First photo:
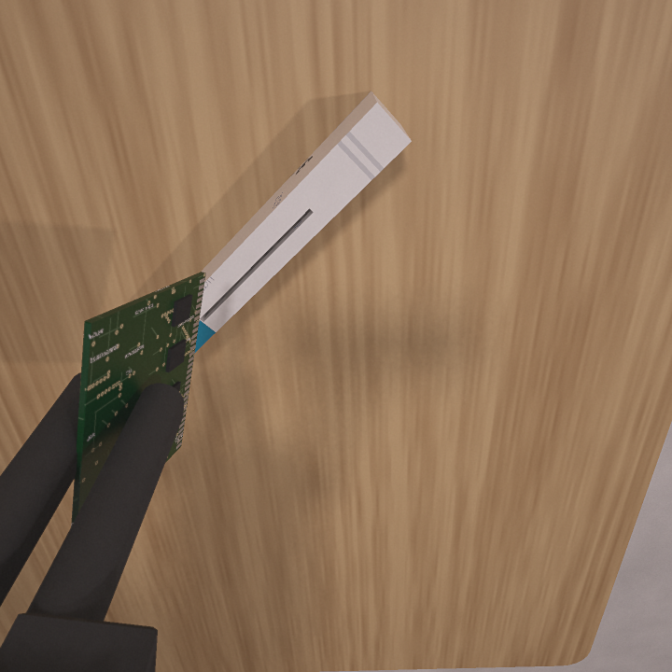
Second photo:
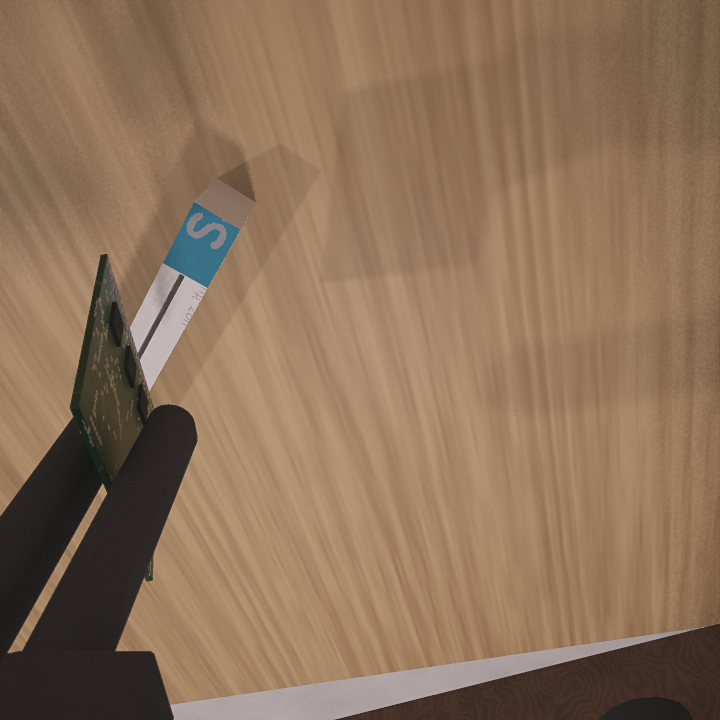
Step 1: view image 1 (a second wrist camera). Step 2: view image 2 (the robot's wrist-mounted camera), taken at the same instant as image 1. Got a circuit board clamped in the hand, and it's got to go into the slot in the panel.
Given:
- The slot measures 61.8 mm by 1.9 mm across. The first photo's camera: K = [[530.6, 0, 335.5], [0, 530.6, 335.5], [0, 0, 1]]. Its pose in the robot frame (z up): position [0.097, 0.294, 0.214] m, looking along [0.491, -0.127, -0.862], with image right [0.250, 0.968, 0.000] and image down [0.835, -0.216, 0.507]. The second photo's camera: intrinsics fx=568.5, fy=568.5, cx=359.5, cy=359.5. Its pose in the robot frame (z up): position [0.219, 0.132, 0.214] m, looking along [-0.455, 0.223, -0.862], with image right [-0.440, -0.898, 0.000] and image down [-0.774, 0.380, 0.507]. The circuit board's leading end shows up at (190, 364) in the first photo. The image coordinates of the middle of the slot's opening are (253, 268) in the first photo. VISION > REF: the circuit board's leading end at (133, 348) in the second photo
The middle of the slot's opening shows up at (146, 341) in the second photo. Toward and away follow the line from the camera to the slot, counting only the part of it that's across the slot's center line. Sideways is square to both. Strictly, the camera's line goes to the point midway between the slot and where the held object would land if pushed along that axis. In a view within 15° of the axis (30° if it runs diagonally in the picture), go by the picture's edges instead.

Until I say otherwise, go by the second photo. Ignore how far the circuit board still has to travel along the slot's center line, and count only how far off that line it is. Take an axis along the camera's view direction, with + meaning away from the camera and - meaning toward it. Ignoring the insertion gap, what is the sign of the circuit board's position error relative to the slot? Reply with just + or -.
-
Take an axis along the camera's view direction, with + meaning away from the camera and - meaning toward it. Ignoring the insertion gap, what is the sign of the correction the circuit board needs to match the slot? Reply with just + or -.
+
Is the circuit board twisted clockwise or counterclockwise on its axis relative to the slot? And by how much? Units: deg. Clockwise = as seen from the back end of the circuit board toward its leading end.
counterclockwise, 33.4 degrees
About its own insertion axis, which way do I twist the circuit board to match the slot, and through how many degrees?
Clockwise, through 33.4 degrees.
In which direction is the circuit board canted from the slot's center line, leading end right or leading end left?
left
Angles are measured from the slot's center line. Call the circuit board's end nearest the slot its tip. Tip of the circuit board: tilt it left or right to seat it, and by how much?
Right by 17.0°
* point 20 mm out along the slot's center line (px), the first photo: (245, 292)
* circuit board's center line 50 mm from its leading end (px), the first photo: (94, 438)
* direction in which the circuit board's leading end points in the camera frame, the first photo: [0.19, -0.30, 0.94]
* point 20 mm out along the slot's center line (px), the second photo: (127, 370)
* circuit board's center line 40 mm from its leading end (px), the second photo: (123, 454)
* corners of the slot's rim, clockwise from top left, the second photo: (178, 275), (183, 278), (118, 400), (113, 397)
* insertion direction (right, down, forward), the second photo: [0.00, -0.51, 0.86]
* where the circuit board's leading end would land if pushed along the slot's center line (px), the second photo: (172, 293)
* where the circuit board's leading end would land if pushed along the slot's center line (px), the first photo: (214, 307)
